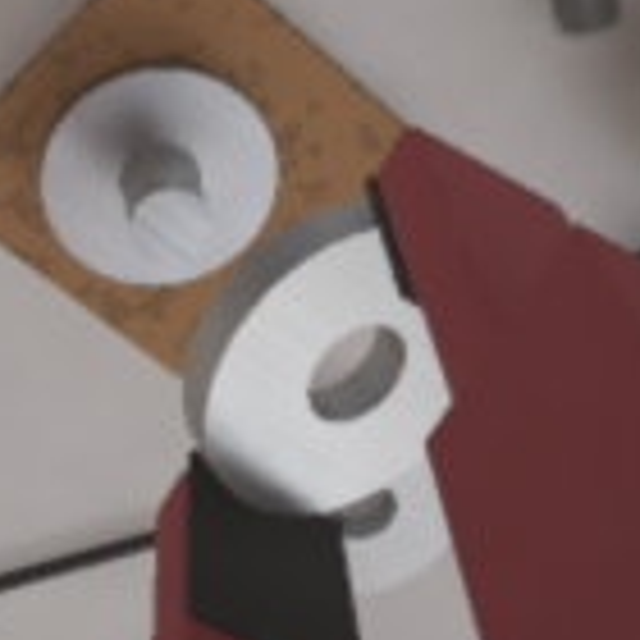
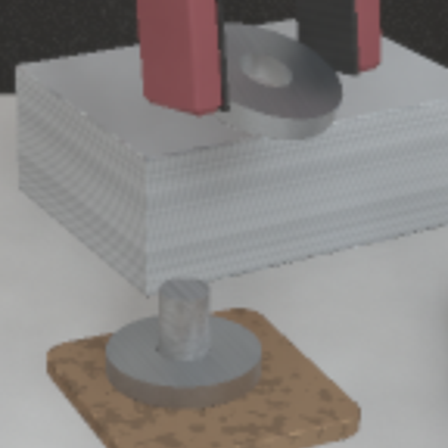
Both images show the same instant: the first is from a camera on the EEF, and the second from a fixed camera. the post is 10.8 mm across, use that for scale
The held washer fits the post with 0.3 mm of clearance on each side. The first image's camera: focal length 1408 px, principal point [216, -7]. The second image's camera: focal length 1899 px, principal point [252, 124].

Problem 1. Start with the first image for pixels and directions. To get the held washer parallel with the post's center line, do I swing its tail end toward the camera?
yes
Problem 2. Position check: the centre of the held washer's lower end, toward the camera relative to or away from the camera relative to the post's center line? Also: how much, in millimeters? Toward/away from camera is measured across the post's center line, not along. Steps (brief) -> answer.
The first image: leading end at [328, 342], post at [170, 227]
The second image: leading end at [257, 91], post at [184, 289]
Let g be the gap along the axis, d the offset away from the first image's camera, and s the offset to the right in the first image
s ≈ 13.6 mm
In the first image it looks 14.4 mm out along the axis: 0.48 g + 0.88 d - 0.07 s = 14.4
In the second image it looks 39.8 mm out along the axis: 0.9 g - 0.44 d - 0.05 s = 39.8
Solving: g = 42.2 mm, d = -5.6 mm
So: 5.6 mm toward
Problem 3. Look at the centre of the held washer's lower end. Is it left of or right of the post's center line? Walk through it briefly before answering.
Leading end at [328, 342], post at [170, 227]
Gap along the axis ≈ 42.6 mm
Pushed straight on, it lands at [261, 160]
Its miss has a component of 105.5 px right
Scale that way ≈ 7.76 px/mm
Offset = 105.5 / 7.76 = 13.6 mm
So: right
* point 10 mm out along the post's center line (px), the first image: [178, 265]
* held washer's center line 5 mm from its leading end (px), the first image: [355, 371]
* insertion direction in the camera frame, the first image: [-0.13, -0.31, 0.94]
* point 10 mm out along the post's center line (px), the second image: [185, 245]
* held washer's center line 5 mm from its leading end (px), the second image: [265, 71]
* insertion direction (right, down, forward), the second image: [-0.02, 0.93, 0.36]
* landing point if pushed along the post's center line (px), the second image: [252, 281]
